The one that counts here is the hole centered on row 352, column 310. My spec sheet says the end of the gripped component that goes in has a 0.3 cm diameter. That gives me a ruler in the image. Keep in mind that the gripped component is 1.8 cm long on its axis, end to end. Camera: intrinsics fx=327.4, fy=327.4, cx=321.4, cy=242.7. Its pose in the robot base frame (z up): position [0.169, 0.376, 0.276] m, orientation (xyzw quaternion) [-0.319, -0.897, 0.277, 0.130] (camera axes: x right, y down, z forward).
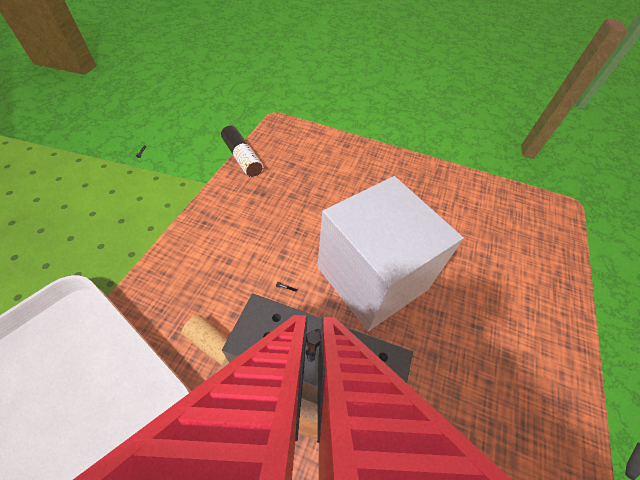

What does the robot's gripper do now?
Swing the gripped component's back end 4° toward the camera, pivoting on its tip. Shift the gripped component 7.7 mm away from the camera. Then guide it straight in.
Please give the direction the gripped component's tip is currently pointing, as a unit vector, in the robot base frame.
[0.05, 0.04, -1.00]
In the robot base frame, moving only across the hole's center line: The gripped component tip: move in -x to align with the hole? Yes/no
Yes
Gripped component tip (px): (311, 357)
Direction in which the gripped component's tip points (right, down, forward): [-0.07, 0.63, 0.77]
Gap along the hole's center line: 19.0 mm
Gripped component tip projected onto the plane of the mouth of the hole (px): (309, 371)
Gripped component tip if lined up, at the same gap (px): (311, 337)
